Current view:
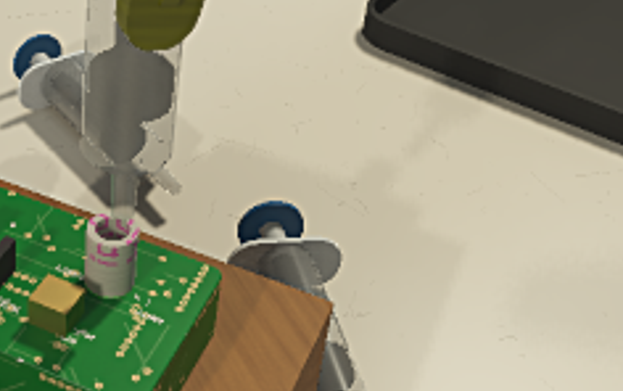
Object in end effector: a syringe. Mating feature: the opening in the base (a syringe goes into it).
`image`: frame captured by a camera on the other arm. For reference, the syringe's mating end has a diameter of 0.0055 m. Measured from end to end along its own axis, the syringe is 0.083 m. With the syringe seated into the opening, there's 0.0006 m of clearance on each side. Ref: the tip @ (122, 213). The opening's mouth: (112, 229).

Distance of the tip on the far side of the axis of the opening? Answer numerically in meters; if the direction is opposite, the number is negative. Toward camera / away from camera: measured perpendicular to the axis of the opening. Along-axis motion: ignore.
-0.0042
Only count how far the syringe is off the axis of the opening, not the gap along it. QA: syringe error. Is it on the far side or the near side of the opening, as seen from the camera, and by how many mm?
Near side, 4.2 mm
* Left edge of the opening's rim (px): (95, 227)
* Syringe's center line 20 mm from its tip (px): (128, 125)
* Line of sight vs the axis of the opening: 49°
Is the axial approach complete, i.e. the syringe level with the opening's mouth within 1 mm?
No
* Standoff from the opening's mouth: 0.0075 m
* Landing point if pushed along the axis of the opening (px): (120, 244)
